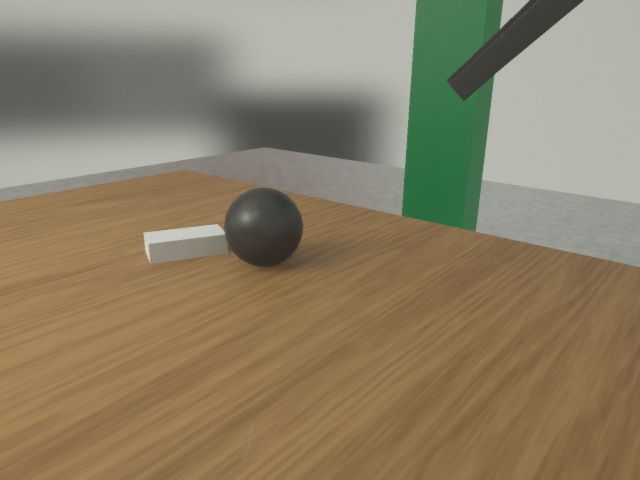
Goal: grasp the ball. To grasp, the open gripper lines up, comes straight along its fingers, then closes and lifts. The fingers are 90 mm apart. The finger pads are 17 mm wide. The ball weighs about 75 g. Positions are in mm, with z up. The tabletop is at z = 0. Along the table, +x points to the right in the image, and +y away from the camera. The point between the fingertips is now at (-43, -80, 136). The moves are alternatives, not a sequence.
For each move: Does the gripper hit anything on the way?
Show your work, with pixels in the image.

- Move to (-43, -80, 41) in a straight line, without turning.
Path of the gripper's tip: (453, 89) to (443, 202)
Height above the table: 136 mm to 41 mm
Nothing is in the way.
Answer: No

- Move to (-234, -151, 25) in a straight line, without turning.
Path of the gripper's tip: (453, 89) to (208, 244)
Height above the table: 136 mm to 25 mm
After 196 mm, a finger hits the ball at (273, 210).
Answer: Yes

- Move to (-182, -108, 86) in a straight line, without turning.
Path of the gripper's tip: (453, 89) to (281, 153)
Height above the table: 136 mm to 86 mm
Nothing is in the way.
Answer: No

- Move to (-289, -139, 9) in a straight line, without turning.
Path of the gripper's tip: (453, 89) to (143, 256)
Height above the table: 136 mm to 9 mm
After 252 mm, a finger hits the block at (208, 228).
Answer: Yes

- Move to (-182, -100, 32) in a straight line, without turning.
Path of the gripper's tip: (453, 89) to (282, 216)
Height above the table: 136 mm to 32 mm
After 150 mm, a finger hits the ball at (288, 210).
Answer: Yes
